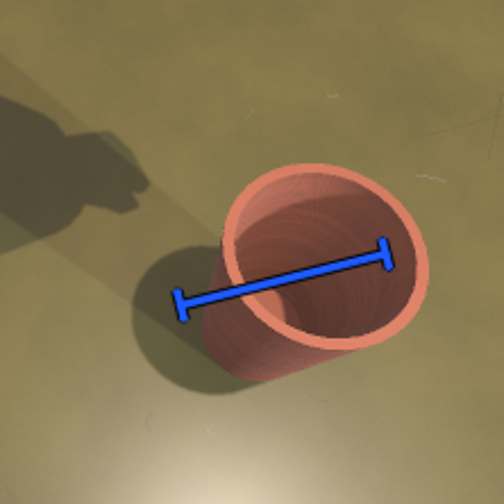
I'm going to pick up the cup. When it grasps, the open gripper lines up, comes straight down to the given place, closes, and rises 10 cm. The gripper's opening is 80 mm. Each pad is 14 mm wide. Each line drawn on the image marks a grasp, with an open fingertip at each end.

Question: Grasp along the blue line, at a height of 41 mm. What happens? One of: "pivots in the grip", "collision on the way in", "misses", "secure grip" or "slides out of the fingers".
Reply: secure grip
